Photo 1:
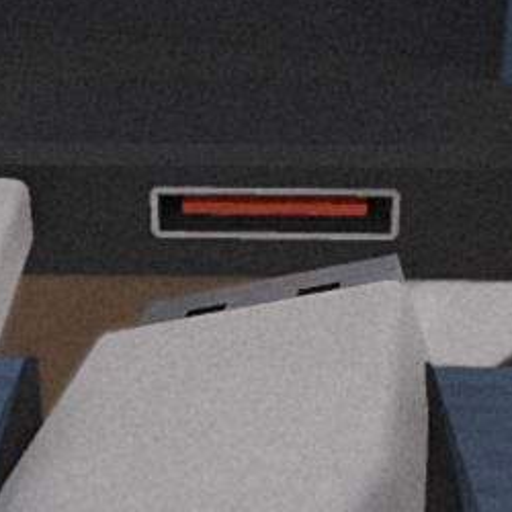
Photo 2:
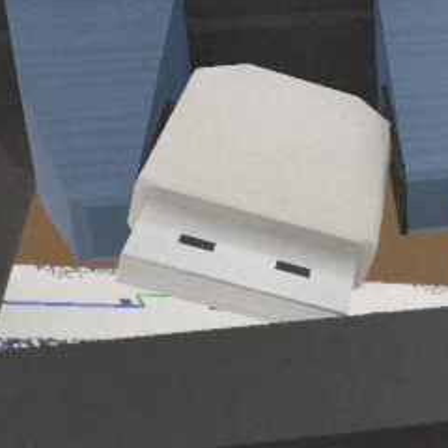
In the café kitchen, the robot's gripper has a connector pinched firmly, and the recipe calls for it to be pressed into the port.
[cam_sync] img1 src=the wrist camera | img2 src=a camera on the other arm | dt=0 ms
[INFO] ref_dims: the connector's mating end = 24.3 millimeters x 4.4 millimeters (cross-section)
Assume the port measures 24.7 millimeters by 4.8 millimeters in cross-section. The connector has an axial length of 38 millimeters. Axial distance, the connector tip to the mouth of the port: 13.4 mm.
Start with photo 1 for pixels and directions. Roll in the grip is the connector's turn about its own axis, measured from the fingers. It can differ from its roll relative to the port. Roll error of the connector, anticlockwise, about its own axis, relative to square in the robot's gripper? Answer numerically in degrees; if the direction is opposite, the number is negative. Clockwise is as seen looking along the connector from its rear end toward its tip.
18

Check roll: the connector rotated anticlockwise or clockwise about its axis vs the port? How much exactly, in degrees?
anticlockwise, 19°

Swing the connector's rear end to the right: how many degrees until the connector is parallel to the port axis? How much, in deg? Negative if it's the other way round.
11

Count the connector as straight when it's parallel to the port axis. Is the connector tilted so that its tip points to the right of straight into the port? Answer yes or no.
yes

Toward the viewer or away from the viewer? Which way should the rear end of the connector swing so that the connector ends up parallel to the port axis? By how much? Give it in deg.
away, 12°

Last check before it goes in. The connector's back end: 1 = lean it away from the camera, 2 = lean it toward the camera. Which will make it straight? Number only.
1

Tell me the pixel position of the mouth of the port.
(274,213)

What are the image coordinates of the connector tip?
(277,299)

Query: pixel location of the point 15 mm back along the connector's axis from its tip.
(244,391)

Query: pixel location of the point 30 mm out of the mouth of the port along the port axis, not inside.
(280,444)

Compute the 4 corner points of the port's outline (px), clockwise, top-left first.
(157,192), (393,195), (391,233), (158,231)

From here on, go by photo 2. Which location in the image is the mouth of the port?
(220,385)

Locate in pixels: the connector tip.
(231,299)

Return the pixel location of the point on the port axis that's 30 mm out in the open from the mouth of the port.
(241,219)

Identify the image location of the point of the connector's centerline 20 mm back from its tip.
(271,177)

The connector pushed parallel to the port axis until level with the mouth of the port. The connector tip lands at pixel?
(220,385)

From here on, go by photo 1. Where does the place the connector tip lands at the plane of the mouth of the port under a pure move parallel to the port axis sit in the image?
(274,213)
